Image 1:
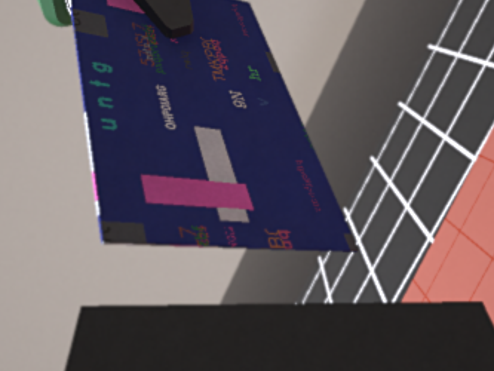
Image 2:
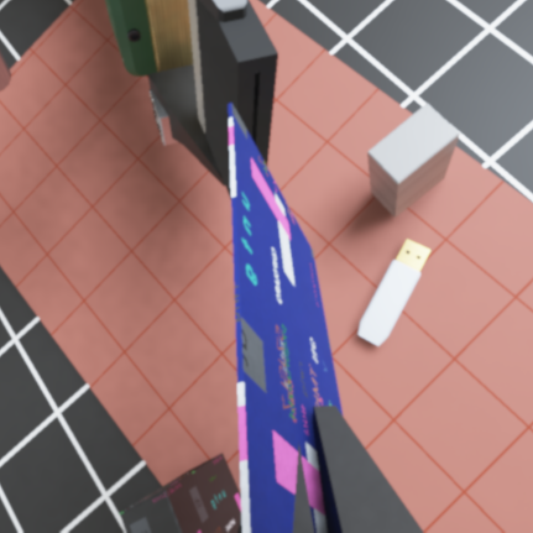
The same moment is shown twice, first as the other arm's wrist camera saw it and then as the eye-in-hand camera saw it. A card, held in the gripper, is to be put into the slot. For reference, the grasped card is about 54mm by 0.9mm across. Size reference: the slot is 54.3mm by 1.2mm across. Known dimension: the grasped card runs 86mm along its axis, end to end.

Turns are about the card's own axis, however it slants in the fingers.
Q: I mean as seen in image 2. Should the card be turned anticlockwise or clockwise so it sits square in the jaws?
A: Clockwise
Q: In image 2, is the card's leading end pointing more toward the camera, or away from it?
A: Away
